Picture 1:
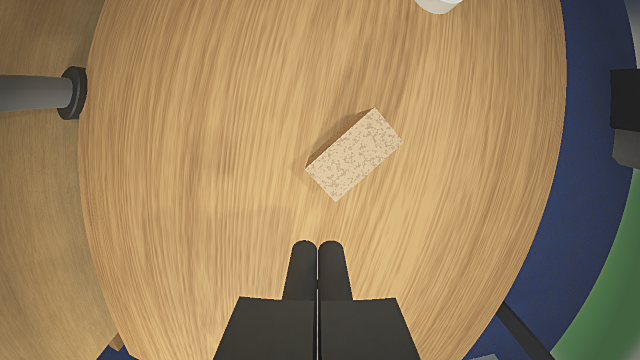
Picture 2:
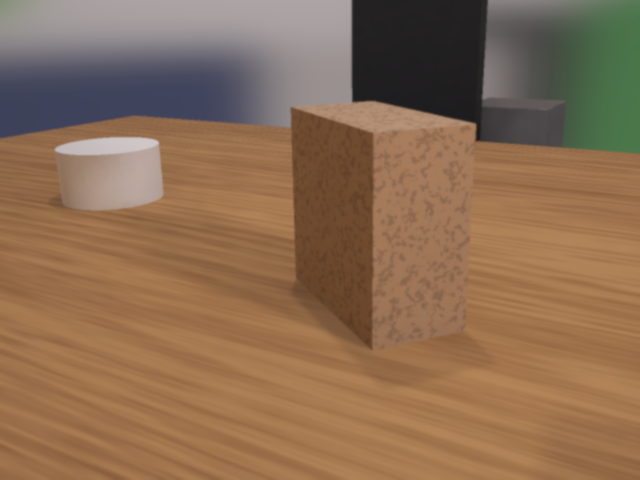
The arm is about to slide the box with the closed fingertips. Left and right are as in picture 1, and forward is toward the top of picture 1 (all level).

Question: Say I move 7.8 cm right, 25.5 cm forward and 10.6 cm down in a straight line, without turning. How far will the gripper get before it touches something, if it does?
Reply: All the way
